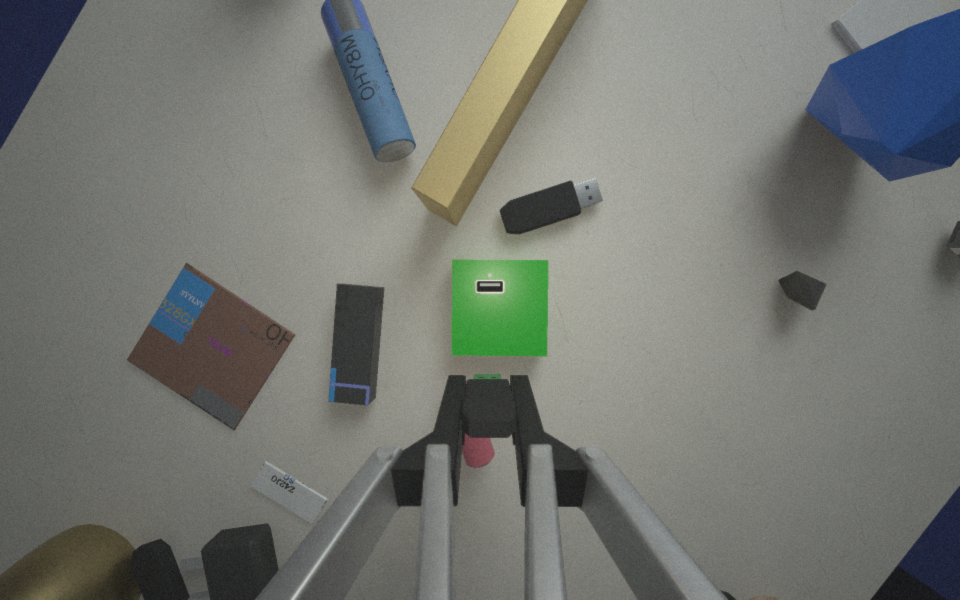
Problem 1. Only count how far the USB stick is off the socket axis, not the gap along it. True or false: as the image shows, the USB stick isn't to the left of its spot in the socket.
False
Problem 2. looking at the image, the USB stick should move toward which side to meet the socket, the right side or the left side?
the right side
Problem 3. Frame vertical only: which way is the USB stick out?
Toward the bottom
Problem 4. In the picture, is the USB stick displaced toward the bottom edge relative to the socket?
Yes
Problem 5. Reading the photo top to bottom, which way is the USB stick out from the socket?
Toward the bottom
